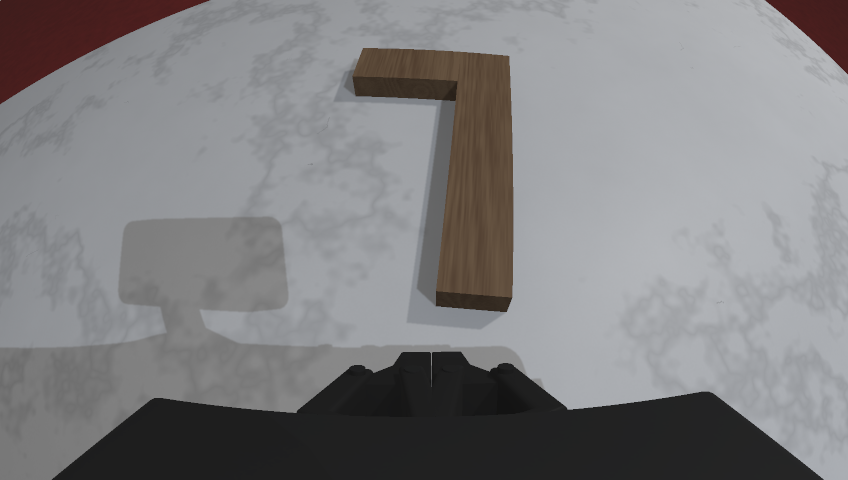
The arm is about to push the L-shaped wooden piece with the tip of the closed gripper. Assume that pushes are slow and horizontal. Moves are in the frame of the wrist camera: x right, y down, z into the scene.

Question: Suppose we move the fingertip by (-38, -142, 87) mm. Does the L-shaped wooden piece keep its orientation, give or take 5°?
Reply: No
